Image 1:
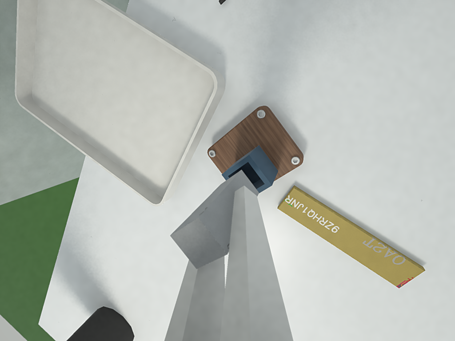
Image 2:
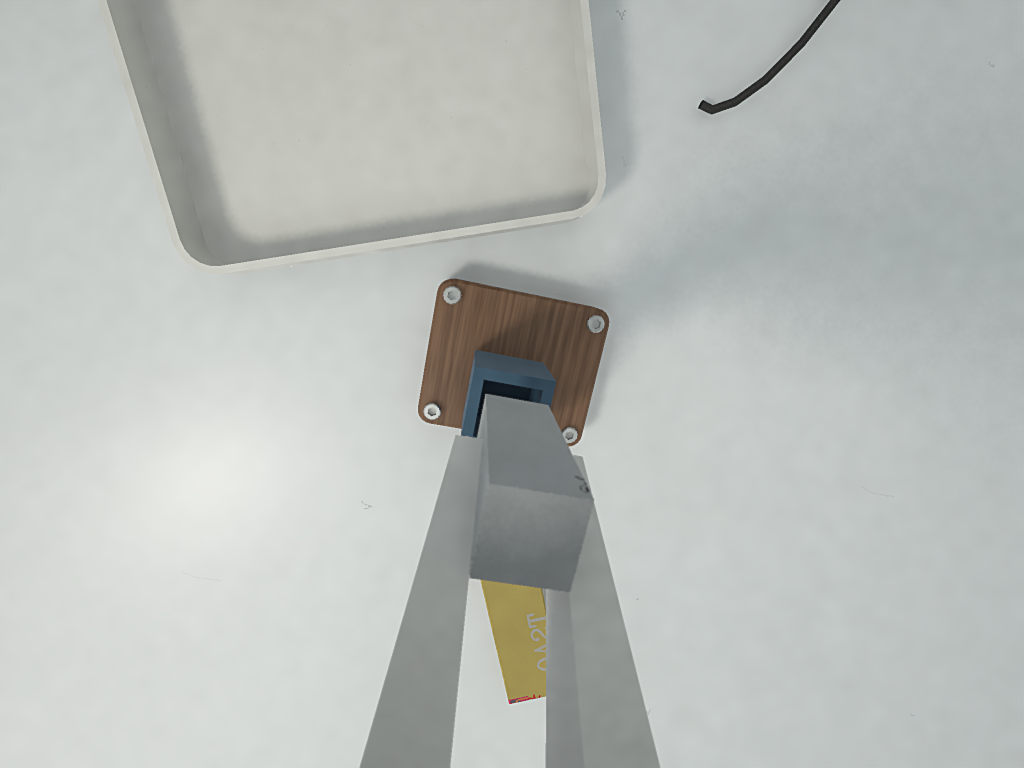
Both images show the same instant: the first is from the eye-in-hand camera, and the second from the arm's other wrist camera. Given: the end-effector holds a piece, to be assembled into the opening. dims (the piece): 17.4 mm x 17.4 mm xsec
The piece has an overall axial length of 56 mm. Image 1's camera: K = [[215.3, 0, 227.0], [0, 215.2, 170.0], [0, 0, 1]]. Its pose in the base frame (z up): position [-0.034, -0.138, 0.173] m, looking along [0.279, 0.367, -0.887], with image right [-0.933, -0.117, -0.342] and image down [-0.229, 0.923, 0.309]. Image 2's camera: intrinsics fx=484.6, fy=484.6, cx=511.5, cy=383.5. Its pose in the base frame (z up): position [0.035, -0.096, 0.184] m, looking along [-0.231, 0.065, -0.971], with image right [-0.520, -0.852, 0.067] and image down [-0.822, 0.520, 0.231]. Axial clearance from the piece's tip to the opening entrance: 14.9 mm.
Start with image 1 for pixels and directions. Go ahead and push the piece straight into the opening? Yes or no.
Yes. It's lined up and straight, so push it straight in.
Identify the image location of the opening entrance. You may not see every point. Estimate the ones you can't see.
(245, 179)
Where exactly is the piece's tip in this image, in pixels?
(239, 188)
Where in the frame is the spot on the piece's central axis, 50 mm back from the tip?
(203, 236)
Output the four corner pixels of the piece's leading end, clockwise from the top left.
(220, 184), (241, 169), (259, 192), (237, 205)
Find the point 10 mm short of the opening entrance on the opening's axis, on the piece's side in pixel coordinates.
(241, 185)
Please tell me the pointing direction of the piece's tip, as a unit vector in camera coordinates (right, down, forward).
[0.34, -0.32, 0.89]
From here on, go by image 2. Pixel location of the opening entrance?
(507, 413)
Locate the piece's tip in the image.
(510, 429)
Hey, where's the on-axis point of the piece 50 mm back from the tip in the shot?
(527, 522)
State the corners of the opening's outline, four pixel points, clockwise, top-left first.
(483, 379), (542, 390), (530, 446), (472, 436)
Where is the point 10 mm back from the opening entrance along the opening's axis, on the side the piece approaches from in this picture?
(509, 423)
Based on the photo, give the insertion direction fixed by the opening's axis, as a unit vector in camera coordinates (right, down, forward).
[-0.07, -0.23, 0.97]
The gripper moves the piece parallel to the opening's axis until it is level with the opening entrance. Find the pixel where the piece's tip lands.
(507, 413)
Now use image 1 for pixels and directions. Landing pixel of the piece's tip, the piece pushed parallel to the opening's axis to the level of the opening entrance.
(245, 179)
